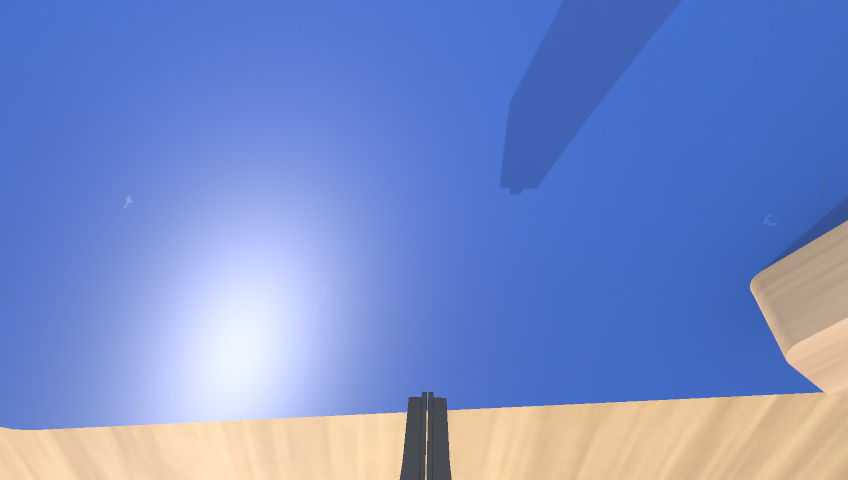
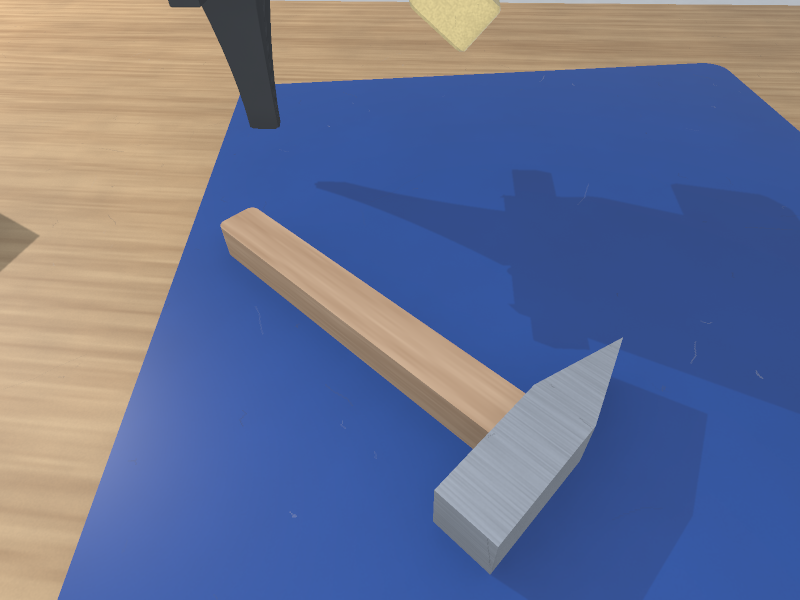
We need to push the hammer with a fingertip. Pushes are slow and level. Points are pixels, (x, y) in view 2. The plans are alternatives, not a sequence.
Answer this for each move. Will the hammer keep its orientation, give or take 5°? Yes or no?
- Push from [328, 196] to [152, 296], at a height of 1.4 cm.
No
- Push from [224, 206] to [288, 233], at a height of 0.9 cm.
Yes
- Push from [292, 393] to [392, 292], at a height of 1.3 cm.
No
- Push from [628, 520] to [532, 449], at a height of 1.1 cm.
Yes
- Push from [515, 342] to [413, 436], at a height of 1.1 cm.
No
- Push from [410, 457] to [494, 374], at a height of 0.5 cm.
No
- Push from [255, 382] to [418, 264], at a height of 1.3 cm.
No
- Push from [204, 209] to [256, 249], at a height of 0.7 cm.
Yes
